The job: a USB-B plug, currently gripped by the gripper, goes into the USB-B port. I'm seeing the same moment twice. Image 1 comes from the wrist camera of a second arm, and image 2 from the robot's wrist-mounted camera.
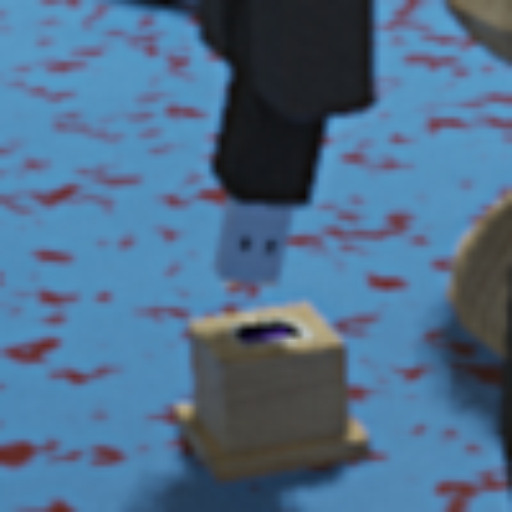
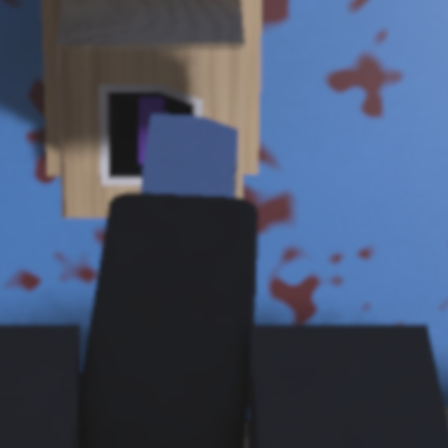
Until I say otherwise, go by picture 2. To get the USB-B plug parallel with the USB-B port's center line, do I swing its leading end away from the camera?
Yes

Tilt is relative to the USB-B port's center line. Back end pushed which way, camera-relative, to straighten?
Toward the camera.

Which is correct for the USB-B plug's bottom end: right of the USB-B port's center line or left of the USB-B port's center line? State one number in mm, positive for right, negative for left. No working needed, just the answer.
3.8

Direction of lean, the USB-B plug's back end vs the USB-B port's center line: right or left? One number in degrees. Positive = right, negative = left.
-5

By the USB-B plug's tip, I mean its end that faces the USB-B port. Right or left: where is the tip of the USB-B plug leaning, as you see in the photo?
right
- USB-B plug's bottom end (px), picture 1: [241, 274]
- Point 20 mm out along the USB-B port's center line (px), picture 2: [149, 243]
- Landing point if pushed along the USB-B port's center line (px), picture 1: [244, 323]
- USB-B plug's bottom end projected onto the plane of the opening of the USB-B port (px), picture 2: [193, 116]
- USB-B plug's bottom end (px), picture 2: [194, 151]
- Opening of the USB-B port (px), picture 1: [265, 331]
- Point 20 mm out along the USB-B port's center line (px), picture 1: [258, 188]
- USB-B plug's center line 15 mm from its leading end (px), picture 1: [263, 169]
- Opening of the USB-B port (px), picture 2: [151, 135]

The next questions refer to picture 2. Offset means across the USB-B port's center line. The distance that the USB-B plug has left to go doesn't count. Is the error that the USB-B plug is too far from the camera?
No

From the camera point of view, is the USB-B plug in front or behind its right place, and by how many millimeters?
In front, 1.8 mm
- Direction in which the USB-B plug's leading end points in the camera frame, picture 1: [-0.18, 0.93, 0.33]

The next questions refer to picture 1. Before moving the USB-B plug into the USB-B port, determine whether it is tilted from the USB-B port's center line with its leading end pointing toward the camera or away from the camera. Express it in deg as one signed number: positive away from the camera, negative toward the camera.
1

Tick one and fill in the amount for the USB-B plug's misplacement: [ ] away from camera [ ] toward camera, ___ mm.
Away from camera, 3.1 mm
